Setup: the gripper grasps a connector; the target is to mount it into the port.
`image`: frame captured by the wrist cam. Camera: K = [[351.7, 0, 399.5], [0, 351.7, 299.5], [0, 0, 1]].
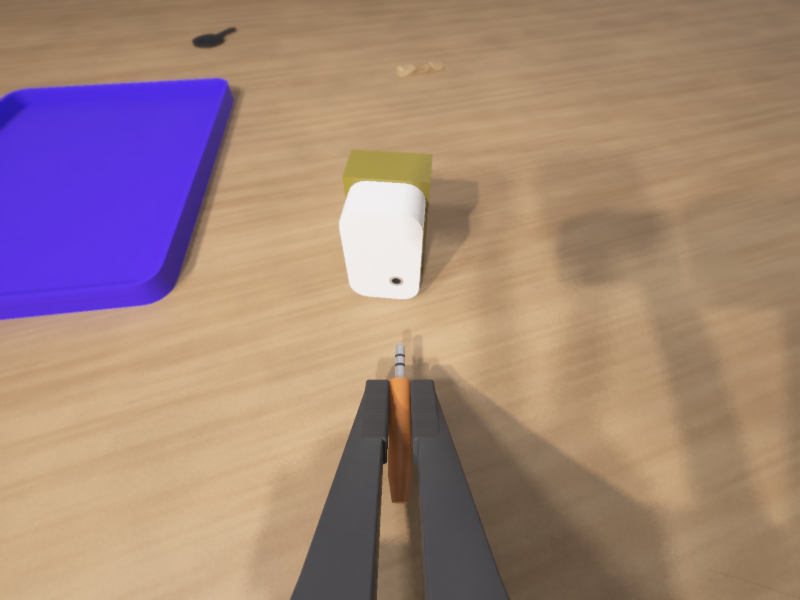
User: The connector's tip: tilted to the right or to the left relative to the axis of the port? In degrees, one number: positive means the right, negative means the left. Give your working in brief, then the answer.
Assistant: Tip at [399, 345]
30 mm back along its center line: [399, 429]
If it were straight, that would be at [389, 428]
The difference has a component of 10.1 px to the right
At about 3.18 px/mm, that's 10.1 / 3.18 = 3.2 mm
Its tail end leans asin(3.2 / 30) = 6° that way, so its tip points to the left
=> -6
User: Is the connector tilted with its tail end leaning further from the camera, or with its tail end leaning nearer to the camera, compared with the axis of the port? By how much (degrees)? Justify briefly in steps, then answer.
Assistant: If it were straight, the connector would be seen about 61° from end-on
It's seen about 61° from end-on
Its tail end leans 61 - 61 = 0°
=> 0 deg
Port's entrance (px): [396, 281]
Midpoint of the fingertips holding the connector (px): [399, 390]
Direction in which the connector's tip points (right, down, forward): [0.00, -0.81, 0.59]
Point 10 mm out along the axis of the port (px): [393, 300]
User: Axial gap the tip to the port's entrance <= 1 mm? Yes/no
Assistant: No
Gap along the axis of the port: 29.0 mm
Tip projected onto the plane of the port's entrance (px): [407, 284]
